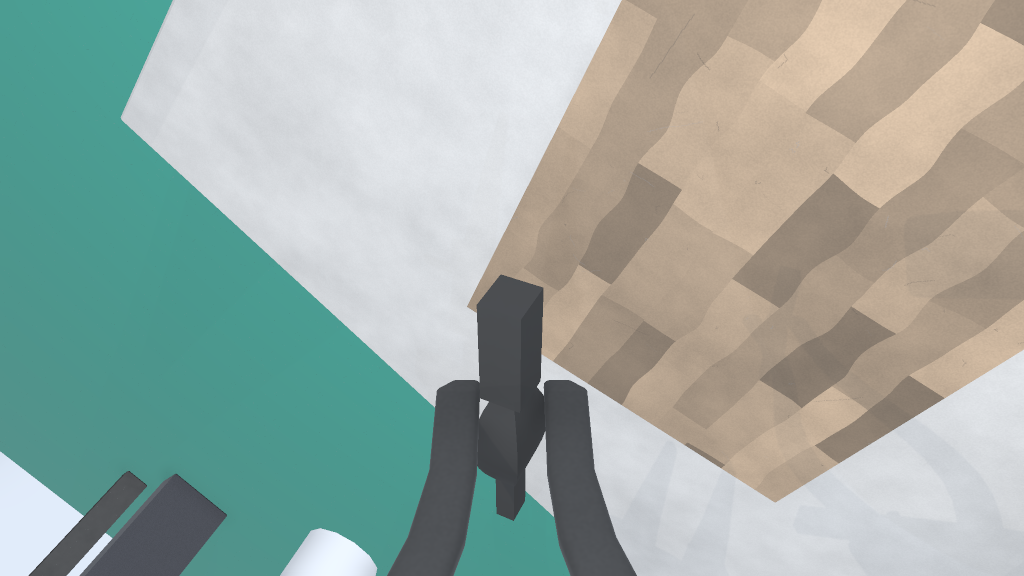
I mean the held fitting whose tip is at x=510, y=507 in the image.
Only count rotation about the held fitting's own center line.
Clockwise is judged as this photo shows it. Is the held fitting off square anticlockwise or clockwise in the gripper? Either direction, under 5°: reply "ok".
Clockwise
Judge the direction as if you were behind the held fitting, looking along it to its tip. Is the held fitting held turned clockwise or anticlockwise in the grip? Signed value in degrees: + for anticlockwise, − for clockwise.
-26
